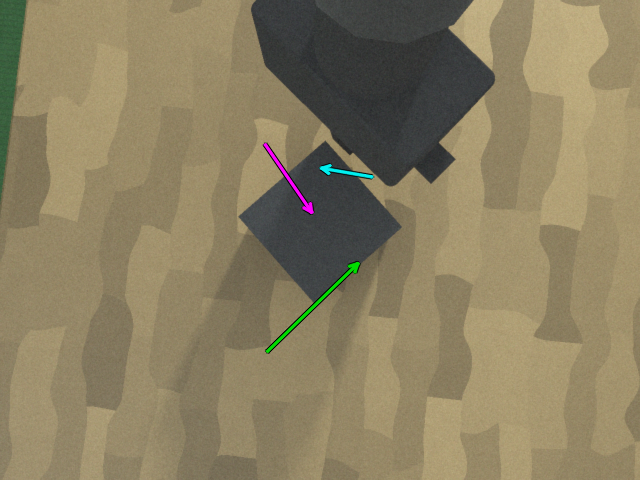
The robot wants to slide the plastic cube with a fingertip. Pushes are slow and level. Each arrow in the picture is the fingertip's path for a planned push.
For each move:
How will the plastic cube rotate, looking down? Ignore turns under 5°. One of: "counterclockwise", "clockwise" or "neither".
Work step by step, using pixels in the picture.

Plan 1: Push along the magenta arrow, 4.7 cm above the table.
Center of mass: [320, 225]
Path: [265, 144] to [311, 212]
The line of the push goes through the center of mass.
That leaves almost no lever to turn it.
Answer: neither
